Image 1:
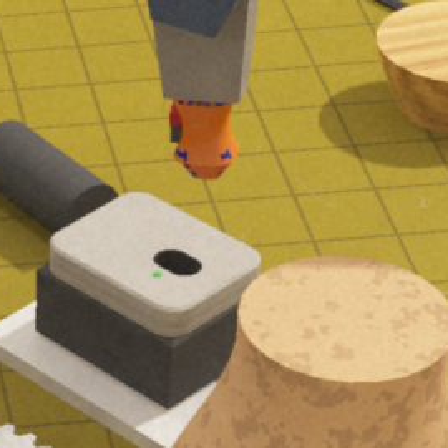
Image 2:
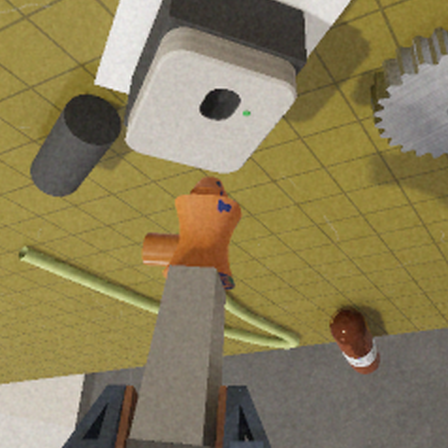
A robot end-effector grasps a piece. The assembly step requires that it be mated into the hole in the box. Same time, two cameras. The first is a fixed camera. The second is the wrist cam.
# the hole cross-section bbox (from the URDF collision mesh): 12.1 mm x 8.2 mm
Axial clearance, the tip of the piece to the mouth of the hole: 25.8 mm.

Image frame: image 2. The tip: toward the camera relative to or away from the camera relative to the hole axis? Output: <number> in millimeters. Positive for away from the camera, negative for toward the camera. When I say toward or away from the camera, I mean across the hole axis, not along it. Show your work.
Image 2: tip at x=212, y=183, hole at x=219, y=105
Image 1: tip at x=206, y=175, hole at x=177, y=262
Let g be the gap along the axis, d the offset away from image 2's camera, and s the offset to the right in image 2
s ≈ -0.6 mm
In image 2 it looks 16.7 mm out along the axis: 0.78 g + 0.63 d = 16.7
In image 1 it looks 5.1 mm across the axis (right is positive): -0.94 d - 0.35 s = 5.1
Solving: g = 25.6 mm, d = -5.2 mm
So: -5.2

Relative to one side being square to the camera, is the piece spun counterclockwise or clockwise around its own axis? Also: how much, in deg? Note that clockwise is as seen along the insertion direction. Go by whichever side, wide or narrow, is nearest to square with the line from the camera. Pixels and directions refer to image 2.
counterclockwise, 10 degrees

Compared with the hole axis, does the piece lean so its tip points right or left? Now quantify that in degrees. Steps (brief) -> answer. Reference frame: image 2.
Tip at x=212, y=183
30 mm back along its center line: x=193, y=329
If it were straight, that would be at x=202, y=326
The difference has a component of 9.7 px left
At about 5.45 px/mm, that's 9.7 / 5.45 = 1.8 mm
Its tail end leans asin(1.8 / 30) = 3° that way, so its tip points right
So: right, 3 degrees

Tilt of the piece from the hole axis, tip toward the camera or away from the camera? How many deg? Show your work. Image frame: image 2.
Tip at x=212, y=183
30 mm back along its center line: x=193, y=329
If it were straight, that would be at x=202, y=326
The difference has a component of 4.9 px away from the camera
At about 1.63 px/mm, that's 4.9 / 1.63 = 3.0 mm
Its tail end leans asin(3.0 / 30) = 6° that way, so its tip points toward the camera
So: toward, 6 degrees

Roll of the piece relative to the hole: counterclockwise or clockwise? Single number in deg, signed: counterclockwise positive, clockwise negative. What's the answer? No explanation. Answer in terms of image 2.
27

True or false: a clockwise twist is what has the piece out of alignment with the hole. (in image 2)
False
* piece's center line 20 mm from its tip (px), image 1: x=205, y=96
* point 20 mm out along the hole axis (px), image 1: x=182, y=192
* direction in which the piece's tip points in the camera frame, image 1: [0.11, 0.83, 0.55]
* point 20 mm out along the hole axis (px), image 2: x=215, y=173
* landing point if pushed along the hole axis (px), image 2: x=218, y=91
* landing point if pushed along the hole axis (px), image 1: x=199, y=266

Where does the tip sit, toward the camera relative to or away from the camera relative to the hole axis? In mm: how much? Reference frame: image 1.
toward, 1.2 mm
